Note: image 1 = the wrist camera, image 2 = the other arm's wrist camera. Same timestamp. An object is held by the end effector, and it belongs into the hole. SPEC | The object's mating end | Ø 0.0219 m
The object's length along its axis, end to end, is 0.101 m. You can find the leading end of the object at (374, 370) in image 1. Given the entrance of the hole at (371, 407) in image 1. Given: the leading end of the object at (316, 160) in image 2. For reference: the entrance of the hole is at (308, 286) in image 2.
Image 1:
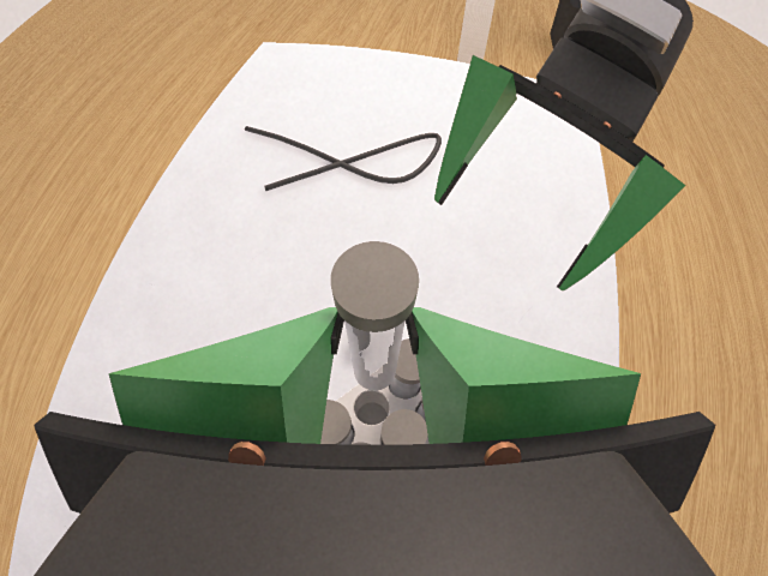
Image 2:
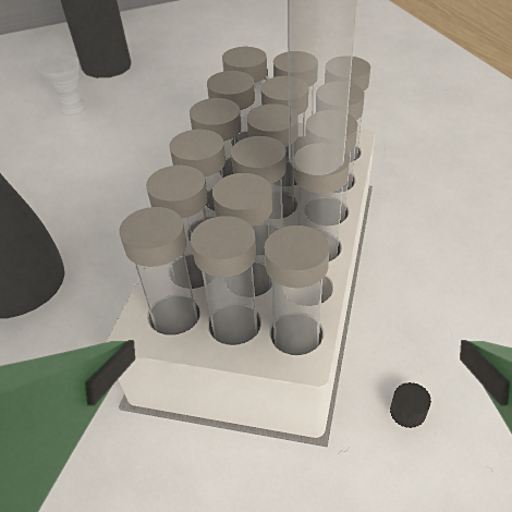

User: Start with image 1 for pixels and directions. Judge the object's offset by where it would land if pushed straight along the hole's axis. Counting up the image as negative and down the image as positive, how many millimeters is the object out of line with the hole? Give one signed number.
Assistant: -5 mm

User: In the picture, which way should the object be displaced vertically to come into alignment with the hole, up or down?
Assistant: Down

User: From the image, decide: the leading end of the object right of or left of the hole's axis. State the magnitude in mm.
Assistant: 2 mm right

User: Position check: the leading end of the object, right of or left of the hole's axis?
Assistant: right
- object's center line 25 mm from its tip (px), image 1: (374, 356)
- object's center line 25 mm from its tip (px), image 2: (318, 101)
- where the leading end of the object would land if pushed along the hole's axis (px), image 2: (311, 294)
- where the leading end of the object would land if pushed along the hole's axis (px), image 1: (374, 400)
